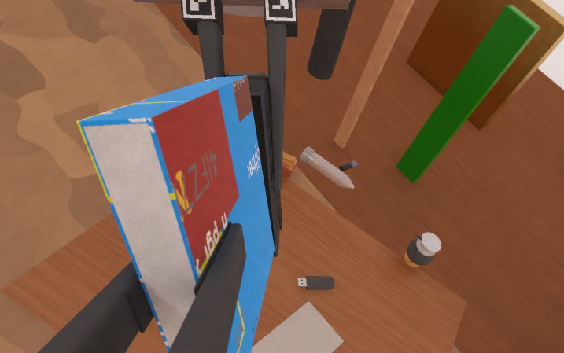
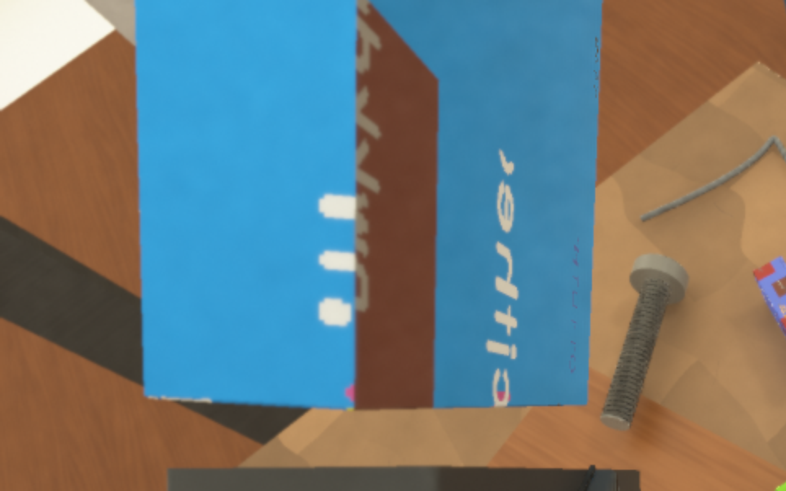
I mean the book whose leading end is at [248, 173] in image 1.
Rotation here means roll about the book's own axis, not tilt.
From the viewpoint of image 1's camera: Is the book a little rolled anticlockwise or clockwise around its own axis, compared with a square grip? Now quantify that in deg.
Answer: 2° anticlockwise
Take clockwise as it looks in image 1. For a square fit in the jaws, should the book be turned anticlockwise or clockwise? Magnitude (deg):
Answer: 2° clockwise
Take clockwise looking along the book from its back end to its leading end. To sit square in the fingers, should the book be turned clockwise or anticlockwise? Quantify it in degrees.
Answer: 2° clockwise
